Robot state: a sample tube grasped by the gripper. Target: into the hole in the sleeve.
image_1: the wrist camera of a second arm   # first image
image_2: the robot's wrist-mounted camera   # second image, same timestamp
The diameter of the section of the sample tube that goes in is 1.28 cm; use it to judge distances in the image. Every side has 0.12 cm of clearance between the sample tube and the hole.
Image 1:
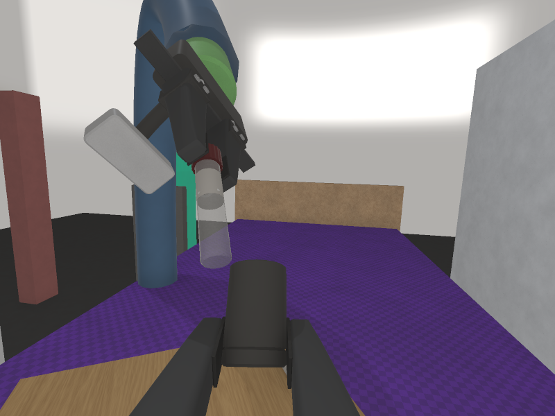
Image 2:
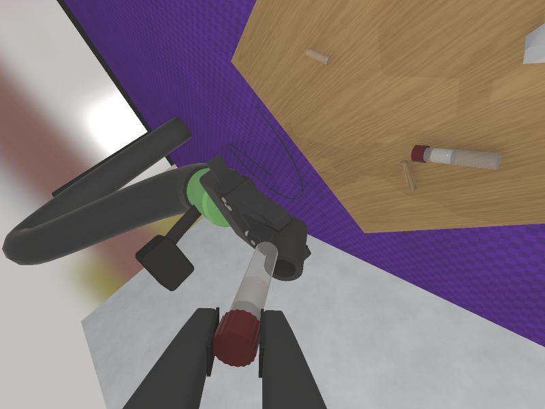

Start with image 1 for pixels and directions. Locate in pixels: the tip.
(216, 262)
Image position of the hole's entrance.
(258, 267)
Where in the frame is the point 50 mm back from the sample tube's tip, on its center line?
(207, 173)
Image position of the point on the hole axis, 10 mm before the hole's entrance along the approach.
(259, 245)
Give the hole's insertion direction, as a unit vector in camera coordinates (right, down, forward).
[-0.02, 0.88, -0.48]
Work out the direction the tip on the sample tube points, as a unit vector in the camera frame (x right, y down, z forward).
[0.21, 0.79, -0.58]
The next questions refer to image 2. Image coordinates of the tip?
(266, 251)
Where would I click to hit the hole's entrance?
(283, 268)
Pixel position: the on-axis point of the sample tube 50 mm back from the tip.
(244, 318)
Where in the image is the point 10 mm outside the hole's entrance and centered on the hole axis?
(280, 282)
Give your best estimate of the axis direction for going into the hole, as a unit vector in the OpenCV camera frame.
[0.19, -0.59, 0.79]
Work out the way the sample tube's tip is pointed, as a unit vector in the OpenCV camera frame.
[0.17, -0.36, 0.92]
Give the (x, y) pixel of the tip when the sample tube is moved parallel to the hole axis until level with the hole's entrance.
(267, 248)
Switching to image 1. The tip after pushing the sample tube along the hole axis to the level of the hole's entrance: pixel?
(216, 266)
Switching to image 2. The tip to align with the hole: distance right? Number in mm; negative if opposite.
11.2
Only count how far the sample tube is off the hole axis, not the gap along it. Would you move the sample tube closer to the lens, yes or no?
No
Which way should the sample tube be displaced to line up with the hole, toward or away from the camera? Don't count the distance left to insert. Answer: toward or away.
away
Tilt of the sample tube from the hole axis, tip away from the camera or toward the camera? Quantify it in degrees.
Away, 14.7°
